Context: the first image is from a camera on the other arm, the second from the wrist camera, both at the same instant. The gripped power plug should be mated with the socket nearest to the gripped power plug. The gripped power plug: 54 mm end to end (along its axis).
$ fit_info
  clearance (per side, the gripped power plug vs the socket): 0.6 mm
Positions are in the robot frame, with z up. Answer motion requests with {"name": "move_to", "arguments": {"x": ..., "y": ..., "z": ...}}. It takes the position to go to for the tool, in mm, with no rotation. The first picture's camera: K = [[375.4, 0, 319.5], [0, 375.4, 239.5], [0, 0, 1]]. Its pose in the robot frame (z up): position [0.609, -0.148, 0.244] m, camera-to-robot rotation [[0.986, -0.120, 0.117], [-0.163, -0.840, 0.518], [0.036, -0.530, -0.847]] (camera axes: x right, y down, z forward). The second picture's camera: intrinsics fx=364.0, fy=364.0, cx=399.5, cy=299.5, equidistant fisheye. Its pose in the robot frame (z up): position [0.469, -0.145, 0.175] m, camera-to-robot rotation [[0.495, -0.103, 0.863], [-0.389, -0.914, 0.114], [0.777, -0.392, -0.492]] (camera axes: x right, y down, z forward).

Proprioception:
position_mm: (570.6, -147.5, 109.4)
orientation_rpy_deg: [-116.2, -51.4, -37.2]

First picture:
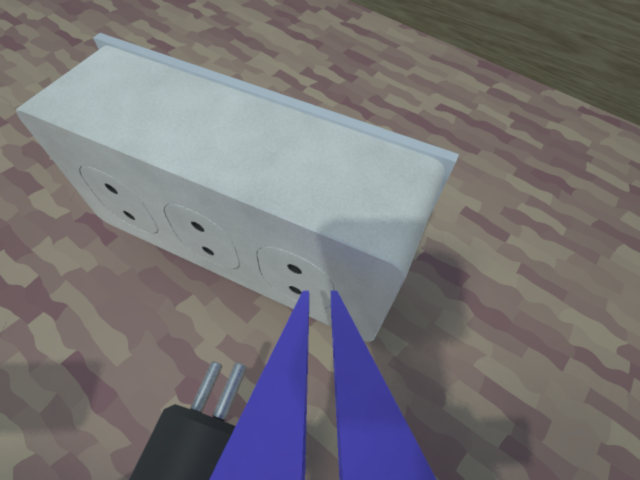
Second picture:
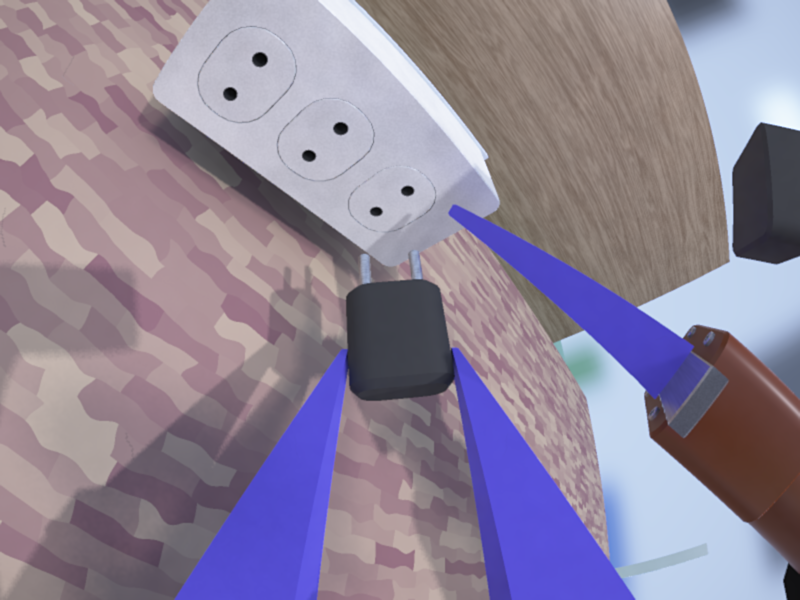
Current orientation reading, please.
[-116.2, -51.4, -37.2]
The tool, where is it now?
(570.6, -147.5, 109.4)
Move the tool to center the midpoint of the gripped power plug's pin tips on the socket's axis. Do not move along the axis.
{"name": "move_to", "arguments": {"x": 575.2, "y": -150.6, "z": 107.4}}
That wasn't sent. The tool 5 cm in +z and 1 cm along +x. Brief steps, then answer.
Now at (570.6, -147.5, 109.4)
Move by (10.0, 0.0, 50.0)
x: 570.6 + 10.0 = 580.6
y: -147.5 + 0.0 = -147.5
z: 109.4 + 50.0 = 159.4
So: {"name": "move_to", "arguments": {"x": 580.6, "y": -147.5, "z": 159.4}}
